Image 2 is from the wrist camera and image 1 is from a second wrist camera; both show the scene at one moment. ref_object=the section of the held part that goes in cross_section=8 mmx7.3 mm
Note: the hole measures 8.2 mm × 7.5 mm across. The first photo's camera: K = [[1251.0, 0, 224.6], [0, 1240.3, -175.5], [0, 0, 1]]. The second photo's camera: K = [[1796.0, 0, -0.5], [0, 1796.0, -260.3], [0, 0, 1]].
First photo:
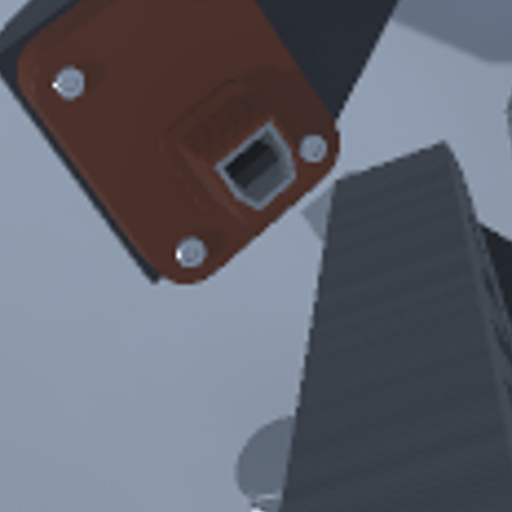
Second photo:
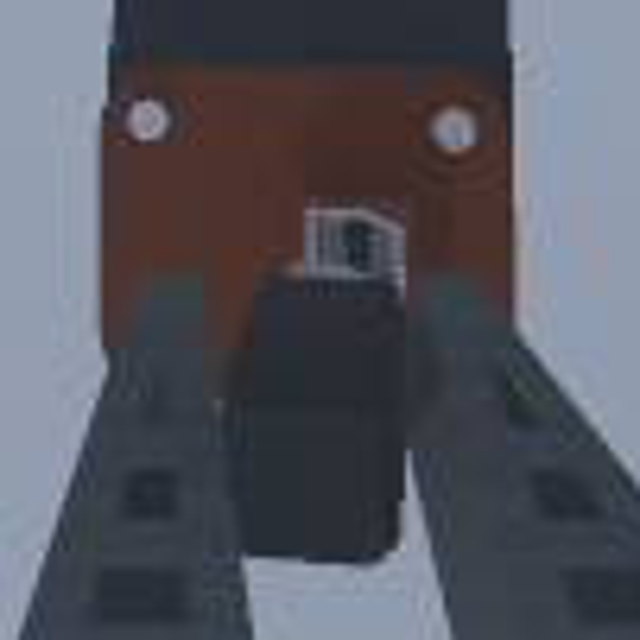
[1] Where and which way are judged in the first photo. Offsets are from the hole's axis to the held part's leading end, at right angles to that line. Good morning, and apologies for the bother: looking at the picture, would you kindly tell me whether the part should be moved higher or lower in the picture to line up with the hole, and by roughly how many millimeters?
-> Lower, by 0.9 mm
